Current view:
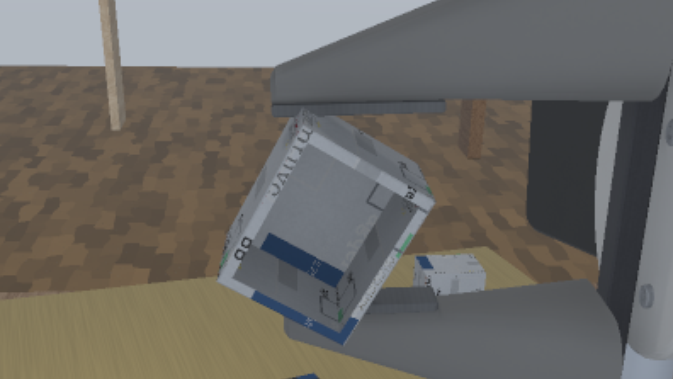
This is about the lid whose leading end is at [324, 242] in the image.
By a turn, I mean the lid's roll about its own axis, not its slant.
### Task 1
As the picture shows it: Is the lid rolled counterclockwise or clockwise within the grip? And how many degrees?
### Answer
Clockwise, 31 degrees
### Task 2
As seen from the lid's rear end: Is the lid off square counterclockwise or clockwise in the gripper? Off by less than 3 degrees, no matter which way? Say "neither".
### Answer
Counterclockwise
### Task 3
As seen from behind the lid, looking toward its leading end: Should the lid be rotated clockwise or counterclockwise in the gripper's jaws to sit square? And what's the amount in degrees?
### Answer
Clockwise, 31 degrees
